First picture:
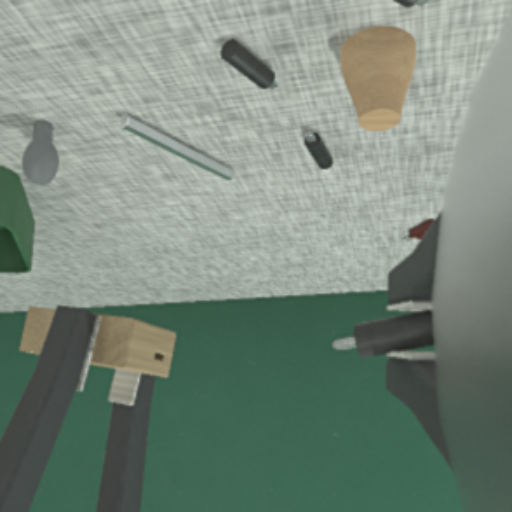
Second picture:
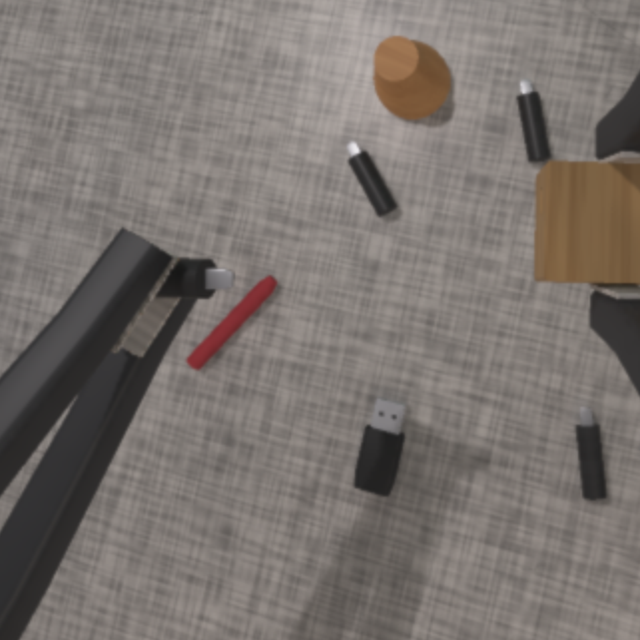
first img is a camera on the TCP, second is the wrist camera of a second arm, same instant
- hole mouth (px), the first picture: [159, 356]
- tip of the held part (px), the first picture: [334, 346]
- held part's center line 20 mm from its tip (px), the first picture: [411, 331]
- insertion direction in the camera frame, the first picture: [-0.88, -0.11, 0.47]
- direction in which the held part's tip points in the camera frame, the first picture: [-0.89, 0.18, 0.42]
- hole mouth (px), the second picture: [541, 201]
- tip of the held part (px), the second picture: [233, 279]
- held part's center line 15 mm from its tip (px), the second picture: [175, 277]
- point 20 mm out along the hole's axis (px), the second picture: [448, 198]
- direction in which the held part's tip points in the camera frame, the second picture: [0.96, 0.00, -0.28]
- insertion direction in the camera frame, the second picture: [1.00, 0.03, 0.02]
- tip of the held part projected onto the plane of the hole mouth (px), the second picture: [533, 288]
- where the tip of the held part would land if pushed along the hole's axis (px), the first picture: [130, 320]
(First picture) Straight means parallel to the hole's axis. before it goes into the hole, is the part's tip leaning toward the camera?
yes
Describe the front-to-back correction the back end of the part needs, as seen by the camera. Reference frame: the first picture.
Leaning toward the camera
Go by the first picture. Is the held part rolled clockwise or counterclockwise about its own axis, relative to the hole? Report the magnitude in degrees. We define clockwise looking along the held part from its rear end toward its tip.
Can't tell exactly from this view: probably between 19° clockwise and 11° counterclockwise. A closer look or another angle would help.
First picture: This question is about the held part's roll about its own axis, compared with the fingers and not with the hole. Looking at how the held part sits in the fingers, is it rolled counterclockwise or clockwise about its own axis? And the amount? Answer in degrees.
Unclear from this view: somewhere between 26° clockwise and 3° counterclockwise. I'd look again from closer, or from another side.
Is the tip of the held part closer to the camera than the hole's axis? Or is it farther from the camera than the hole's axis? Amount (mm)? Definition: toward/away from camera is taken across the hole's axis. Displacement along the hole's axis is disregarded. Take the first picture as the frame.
closer, 17.7 mm
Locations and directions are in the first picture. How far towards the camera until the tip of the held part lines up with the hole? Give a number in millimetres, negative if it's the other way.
-17.7
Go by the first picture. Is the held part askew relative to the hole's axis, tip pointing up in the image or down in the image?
down
